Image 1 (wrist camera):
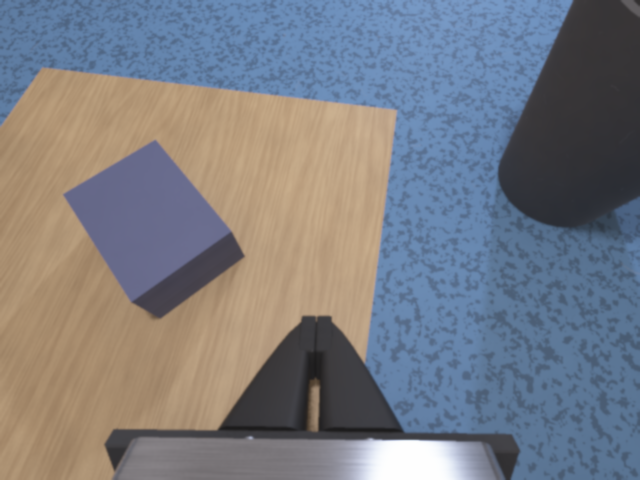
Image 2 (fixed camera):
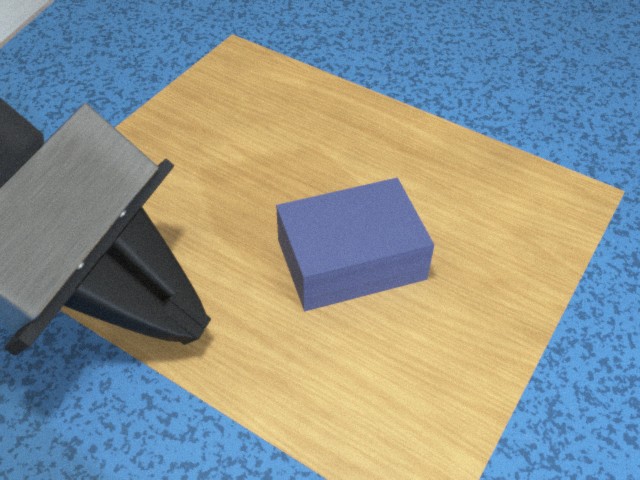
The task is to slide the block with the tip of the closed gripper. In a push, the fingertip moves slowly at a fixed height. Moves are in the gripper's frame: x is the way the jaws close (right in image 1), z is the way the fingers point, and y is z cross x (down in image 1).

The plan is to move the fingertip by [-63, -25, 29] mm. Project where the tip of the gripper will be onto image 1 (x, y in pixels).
[193, 252]

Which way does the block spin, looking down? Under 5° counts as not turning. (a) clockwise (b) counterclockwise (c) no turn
c
